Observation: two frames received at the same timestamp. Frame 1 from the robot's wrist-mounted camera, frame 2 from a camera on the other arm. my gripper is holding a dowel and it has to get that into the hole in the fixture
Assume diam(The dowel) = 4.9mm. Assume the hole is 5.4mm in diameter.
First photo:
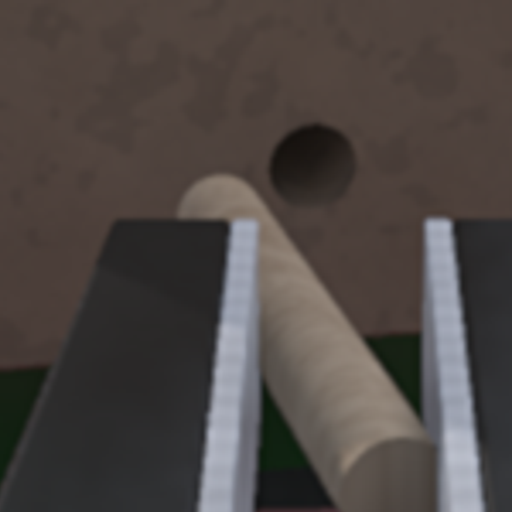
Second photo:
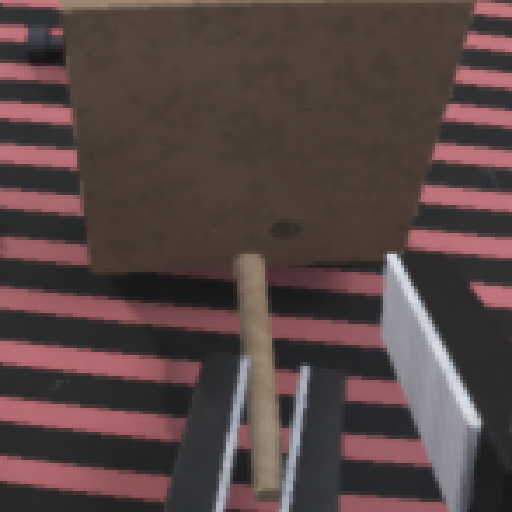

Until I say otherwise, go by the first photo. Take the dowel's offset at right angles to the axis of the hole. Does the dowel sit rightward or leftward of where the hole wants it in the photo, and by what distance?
Leftward, 6.7 mm
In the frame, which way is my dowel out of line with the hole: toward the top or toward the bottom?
bottom
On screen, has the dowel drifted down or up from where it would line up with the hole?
Down
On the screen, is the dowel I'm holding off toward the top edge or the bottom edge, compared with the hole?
bottom
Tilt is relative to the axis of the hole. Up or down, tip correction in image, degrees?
Up 4°
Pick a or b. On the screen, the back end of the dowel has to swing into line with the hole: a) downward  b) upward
a
